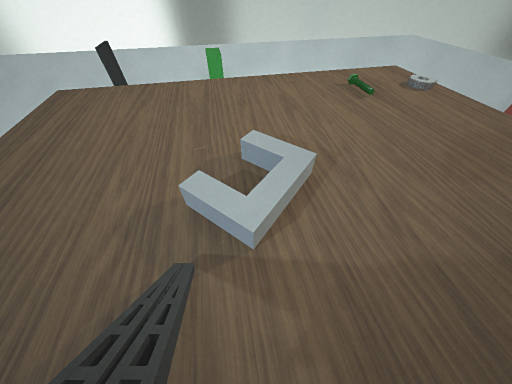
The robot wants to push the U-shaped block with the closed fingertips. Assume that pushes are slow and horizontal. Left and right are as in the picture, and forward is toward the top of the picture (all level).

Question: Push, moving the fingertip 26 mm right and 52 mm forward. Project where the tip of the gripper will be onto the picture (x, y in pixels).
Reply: [240, 192]

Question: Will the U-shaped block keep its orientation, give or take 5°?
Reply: No
